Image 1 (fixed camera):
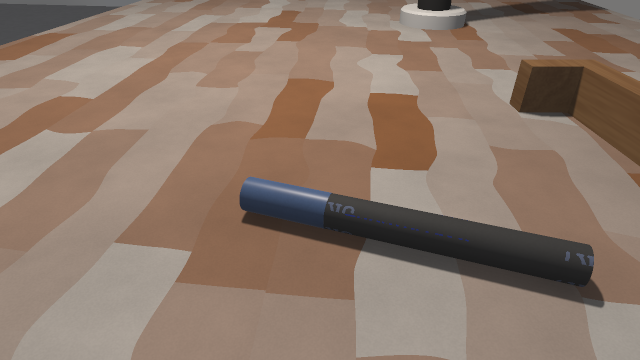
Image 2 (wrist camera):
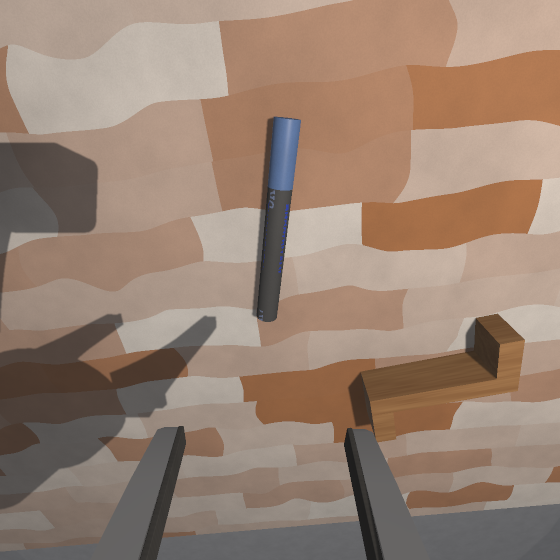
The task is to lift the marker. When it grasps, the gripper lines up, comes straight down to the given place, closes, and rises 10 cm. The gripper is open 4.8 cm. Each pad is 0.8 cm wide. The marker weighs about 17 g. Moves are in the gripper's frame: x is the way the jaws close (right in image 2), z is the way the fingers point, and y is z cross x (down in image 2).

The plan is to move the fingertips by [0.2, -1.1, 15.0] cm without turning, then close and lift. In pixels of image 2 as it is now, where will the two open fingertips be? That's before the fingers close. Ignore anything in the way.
[238, 227] and [308, 229]

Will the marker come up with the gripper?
Yes.

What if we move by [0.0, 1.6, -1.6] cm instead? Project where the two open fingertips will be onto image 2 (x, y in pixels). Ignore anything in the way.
[176, 521] and [347, 521]

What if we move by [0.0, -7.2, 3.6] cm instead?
[189, 161] and [354, 167]
